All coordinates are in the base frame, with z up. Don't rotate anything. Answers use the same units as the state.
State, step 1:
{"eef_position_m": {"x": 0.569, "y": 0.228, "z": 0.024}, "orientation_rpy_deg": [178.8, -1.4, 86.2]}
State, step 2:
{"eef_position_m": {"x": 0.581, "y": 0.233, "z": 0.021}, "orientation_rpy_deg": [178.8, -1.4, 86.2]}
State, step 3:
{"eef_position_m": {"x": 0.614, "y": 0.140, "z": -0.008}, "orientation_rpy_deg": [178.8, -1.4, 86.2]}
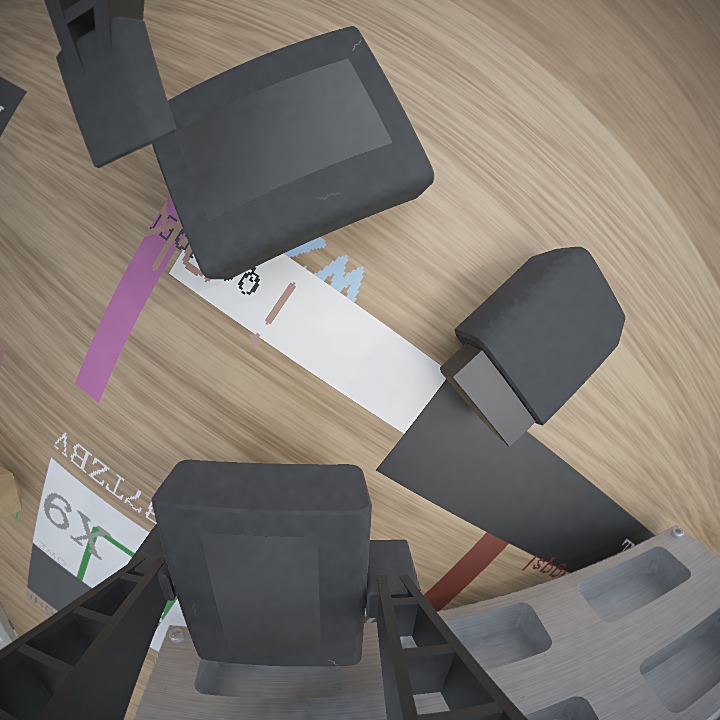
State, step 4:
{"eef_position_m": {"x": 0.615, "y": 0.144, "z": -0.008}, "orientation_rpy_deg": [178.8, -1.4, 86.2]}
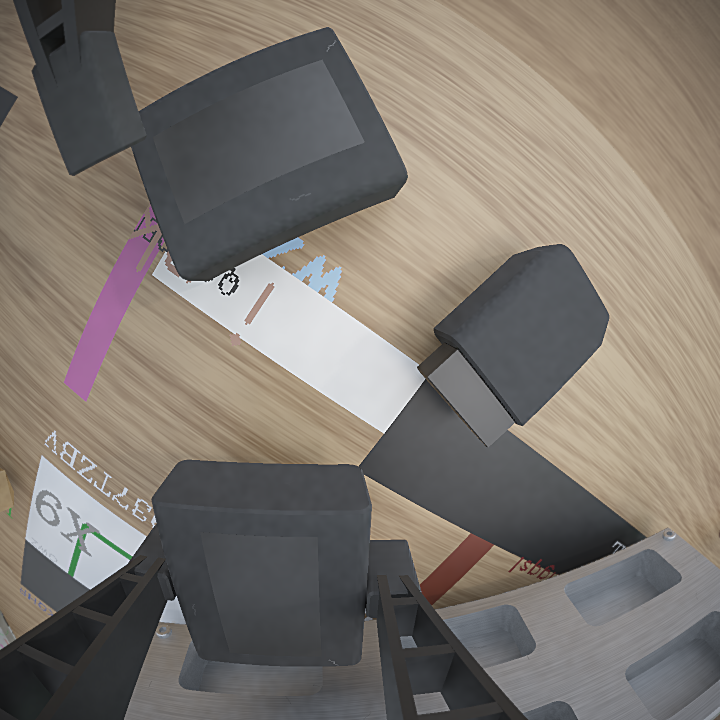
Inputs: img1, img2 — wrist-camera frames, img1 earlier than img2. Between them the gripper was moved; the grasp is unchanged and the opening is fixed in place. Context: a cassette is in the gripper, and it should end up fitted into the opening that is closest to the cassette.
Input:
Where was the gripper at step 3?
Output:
{"x": 0.614, "y": 0.140, "z": -0.008}
